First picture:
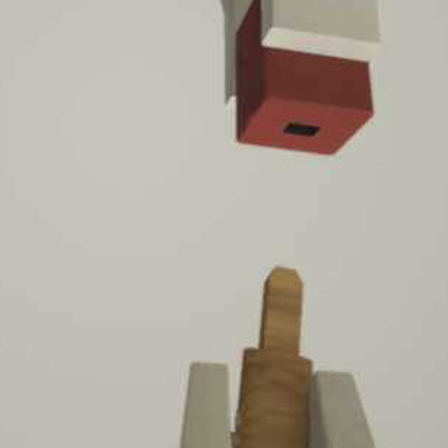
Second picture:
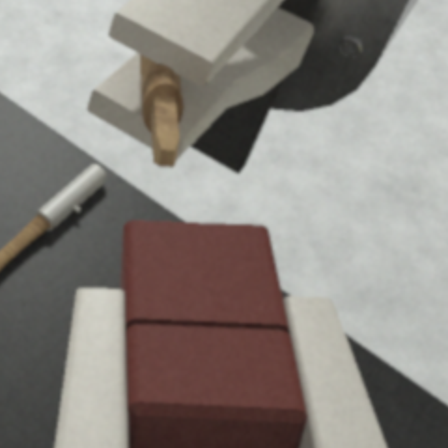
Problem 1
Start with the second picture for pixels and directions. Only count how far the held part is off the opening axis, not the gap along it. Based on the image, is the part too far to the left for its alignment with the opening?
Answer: Yes
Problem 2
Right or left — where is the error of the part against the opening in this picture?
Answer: Left
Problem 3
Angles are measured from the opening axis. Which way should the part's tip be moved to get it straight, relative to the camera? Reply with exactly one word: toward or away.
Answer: away
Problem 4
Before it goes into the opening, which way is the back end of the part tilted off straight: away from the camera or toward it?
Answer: The back end is tilted 6° away from the camera.
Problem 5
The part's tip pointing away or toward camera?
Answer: toward
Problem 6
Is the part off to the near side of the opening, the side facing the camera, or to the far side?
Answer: far
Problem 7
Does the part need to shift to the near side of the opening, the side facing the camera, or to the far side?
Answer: near
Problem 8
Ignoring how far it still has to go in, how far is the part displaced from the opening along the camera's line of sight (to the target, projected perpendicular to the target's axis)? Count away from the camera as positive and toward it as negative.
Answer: +3.1 mm
